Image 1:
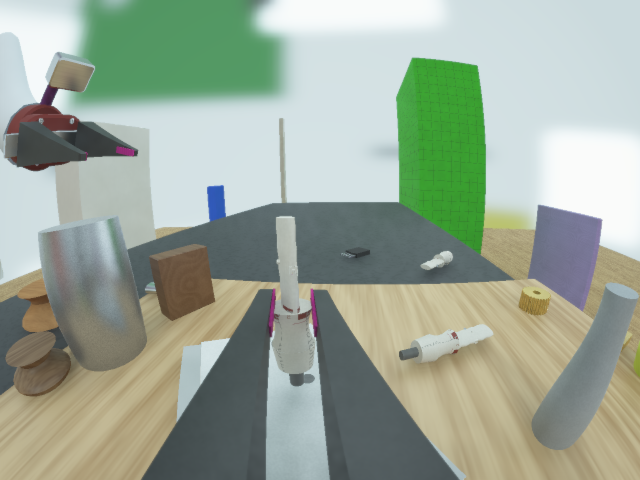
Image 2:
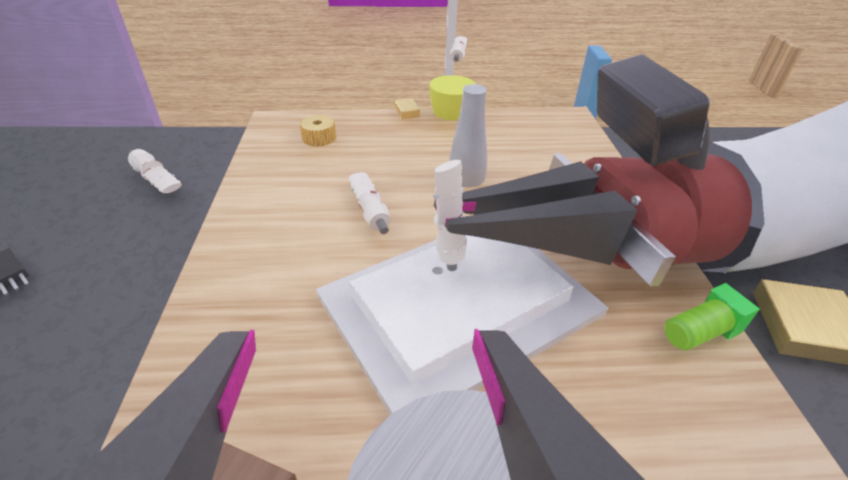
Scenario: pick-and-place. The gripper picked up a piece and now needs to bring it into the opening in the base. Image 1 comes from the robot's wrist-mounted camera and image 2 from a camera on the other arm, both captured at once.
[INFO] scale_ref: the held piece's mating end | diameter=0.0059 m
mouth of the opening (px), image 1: (307, 378)
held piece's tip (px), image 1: (297, 382)
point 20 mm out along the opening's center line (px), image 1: (305, 342)
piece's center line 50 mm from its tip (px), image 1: (287, 262)
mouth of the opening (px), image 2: (437, 270)
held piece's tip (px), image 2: (452, 267)
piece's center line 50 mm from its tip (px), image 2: (449, 193)
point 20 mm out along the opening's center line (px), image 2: (439, 243)
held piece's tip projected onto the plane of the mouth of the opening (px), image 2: (451, 273)
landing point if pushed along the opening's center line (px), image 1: (298, 389)
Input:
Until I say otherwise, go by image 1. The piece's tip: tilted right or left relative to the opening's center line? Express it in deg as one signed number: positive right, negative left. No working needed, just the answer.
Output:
0
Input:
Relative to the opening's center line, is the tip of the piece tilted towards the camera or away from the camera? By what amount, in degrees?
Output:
towards, 5°
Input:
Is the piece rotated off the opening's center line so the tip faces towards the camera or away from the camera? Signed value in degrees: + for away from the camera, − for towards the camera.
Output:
-5
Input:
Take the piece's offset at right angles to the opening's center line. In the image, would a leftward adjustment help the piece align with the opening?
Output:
No
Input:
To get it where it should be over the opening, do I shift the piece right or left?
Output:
right
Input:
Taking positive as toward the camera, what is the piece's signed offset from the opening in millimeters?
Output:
+6.5 mm
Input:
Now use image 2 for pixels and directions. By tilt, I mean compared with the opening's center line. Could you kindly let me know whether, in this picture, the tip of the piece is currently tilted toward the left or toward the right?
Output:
The tip is tilted toward the right.
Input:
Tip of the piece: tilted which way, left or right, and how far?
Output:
5° to the right
